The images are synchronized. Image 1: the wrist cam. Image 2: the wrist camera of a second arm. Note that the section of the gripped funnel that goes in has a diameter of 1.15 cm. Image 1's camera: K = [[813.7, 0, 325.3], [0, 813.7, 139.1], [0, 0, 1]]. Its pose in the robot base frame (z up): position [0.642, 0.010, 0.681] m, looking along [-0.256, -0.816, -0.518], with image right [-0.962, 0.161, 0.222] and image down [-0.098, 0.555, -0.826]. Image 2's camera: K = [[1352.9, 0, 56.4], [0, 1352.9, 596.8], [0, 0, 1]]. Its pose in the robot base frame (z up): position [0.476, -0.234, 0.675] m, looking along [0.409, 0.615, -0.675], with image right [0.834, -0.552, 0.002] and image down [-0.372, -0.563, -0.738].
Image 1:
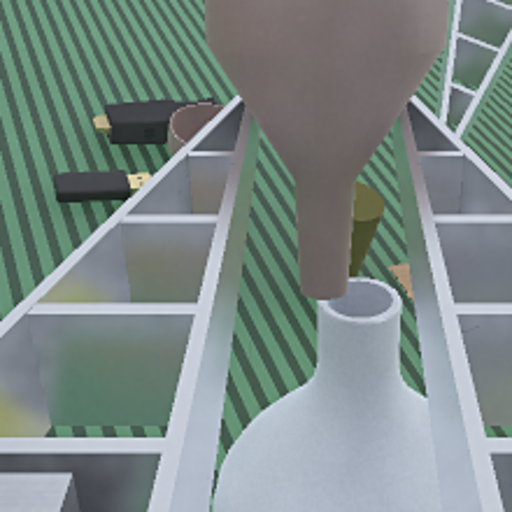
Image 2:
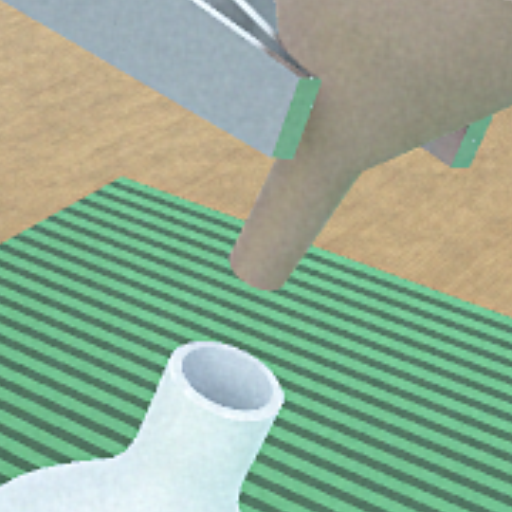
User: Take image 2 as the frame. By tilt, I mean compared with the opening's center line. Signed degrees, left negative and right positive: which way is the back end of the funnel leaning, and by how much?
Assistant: +5°
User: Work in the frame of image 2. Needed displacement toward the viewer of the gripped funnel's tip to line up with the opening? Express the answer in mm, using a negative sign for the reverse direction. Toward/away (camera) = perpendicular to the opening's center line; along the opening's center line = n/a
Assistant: 14
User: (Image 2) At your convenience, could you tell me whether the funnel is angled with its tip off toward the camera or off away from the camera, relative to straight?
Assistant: Away
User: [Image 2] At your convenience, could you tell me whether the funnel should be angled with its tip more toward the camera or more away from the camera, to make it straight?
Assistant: Toward
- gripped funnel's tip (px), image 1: (323, 289)
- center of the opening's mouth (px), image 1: (359, 298)
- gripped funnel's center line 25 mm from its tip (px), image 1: (324, 163)
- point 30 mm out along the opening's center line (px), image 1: (362, 168)
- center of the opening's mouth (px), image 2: (227, 378)
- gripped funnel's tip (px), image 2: (257, 268)
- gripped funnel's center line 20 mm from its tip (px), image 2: (320, 159)
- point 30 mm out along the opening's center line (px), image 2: (310, 199)
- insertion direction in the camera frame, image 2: [-0.27, 0.66, 0.70]
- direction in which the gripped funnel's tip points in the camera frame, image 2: [-0.31, 0.55, 0.77]
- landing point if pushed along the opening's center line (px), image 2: (233, 323)
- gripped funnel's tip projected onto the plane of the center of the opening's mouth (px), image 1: (323, 333)
